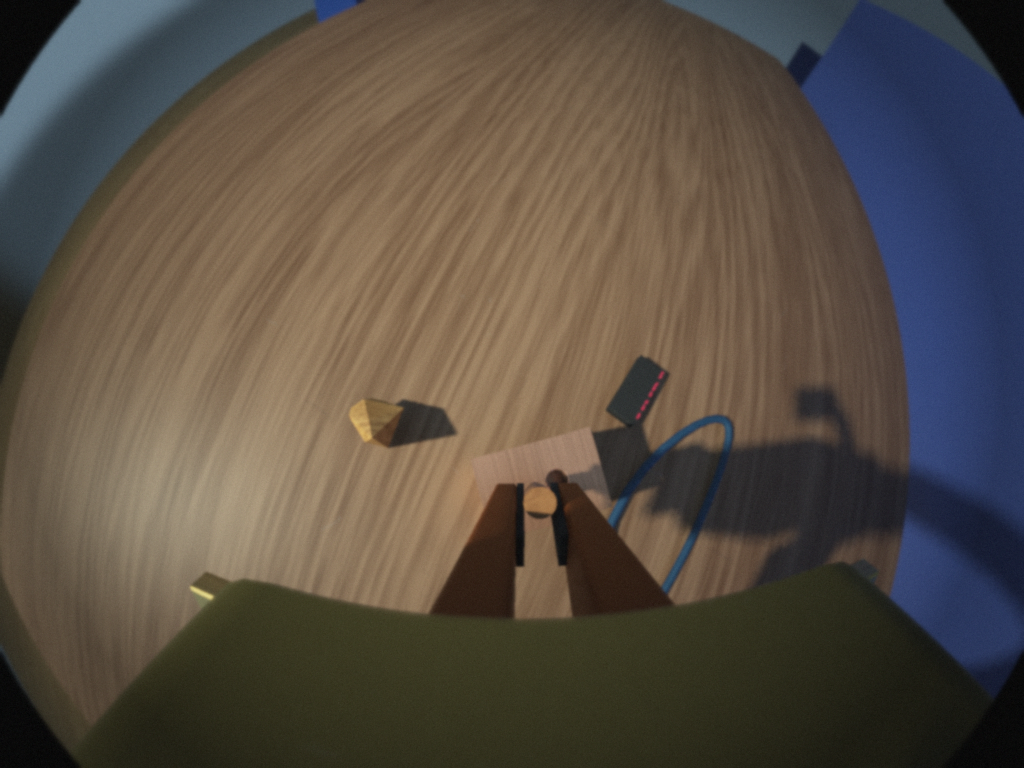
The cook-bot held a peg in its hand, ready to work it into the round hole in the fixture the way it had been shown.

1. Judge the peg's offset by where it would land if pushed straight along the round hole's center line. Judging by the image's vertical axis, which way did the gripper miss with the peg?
Down

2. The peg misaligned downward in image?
Yes

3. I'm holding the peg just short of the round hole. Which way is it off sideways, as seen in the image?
Left.

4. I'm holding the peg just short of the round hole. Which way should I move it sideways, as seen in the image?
Right.
